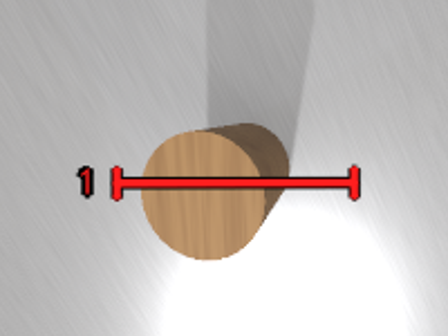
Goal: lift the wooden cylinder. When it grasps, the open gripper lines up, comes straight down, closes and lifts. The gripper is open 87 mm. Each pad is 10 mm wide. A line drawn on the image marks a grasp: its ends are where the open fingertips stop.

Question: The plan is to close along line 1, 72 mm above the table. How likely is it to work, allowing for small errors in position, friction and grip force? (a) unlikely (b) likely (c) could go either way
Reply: b
